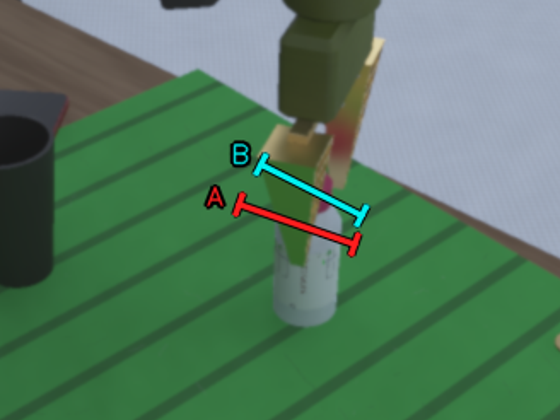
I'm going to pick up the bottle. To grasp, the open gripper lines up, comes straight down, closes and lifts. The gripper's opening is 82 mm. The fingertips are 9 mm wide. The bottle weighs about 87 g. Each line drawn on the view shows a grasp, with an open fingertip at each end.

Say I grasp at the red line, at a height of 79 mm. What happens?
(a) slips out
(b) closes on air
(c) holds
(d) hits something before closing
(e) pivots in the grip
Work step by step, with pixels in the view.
Open fingertips: (239, 204) and (354, 244)
Way in: clear.
The fingers overlap it by 23 mm from their tips.
They meet a corner or a slope.
That's too steep for friction to hold.
Answer: a
